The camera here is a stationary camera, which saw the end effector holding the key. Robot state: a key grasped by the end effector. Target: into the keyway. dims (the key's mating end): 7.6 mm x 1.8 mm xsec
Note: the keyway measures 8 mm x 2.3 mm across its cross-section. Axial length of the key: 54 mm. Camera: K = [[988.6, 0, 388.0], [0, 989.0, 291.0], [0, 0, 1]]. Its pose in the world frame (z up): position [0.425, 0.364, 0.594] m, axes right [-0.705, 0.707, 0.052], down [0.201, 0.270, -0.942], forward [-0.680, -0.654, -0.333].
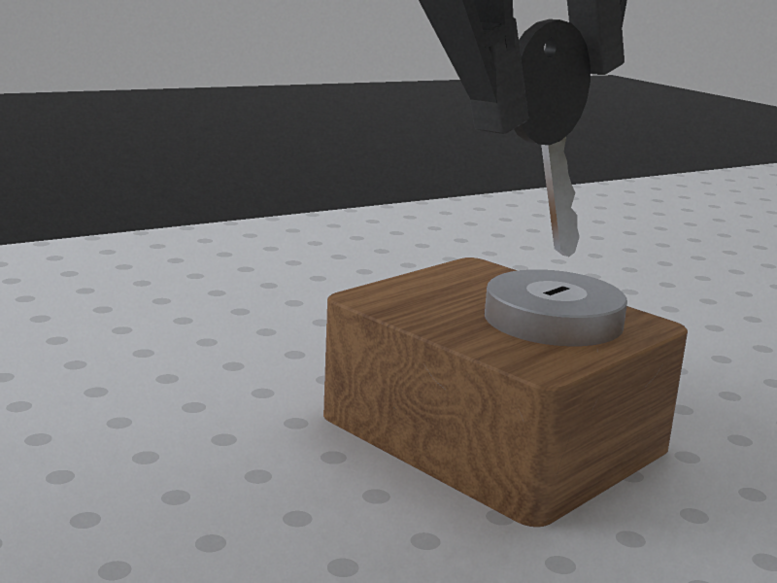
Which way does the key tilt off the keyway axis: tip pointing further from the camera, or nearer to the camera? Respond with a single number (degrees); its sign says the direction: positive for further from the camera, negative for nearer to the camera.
12
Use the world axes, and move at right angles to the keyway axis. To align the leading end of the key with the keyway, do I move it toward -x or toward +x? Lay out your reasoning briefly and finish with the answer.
Move to the right ≈ -1.7 mm, along [-0.55, 0.83, 0.00]
Move further from the camera ≈ -7.2 mm, along [-0.83, -0.55, 0.00]
x: -1.7 × -0.55 + -7.2 × -0.83 = 6.9 mm
So: +x
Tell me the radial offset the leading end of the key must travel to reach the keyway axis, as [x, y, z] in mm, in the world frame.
[7.0, 2.5, 0.0]
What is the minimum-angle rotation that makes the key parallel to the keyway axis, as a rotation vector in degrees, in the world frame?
[-3, -17, 0]
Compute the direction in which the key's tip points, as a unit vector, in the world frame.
[-0.29, 0.05, -0.96]
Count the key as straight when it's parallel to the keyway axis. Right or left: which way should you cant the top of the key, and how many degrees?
Right, 12 degrees
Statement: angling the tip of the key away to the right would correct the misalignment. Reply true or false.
false
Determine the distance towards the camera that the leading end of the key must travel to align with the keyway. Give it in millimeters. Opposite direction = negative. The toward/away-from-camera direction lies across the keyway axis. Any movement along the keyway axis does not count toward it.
7.2
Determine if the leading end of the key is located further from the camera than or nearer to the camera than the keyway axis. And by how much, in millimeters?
7.2 mm further
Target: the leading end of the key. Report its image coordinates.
(568, 253)
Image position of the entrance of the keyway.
(556, 290)
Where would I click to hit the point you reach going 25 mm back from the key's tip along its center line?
(557, 153)
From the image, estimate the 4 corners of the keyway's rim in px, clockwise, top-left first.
(542, 293), (563, 286), (571, 288), (550, 295)
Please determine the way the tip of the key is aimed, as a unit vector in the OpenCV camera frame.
[0.19, 0.86, 0.48]
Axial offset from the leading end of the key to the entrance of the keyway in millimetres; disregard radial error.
6.8 mm
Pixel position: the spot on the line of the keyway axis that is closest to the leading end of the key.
(560, 262)
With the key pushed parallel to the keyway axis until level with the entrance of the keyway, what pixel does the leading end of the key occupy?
(565, 281)
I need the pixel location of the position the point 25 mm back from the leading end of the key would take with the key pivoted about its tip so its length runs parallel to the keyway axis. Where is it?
(581, 146)
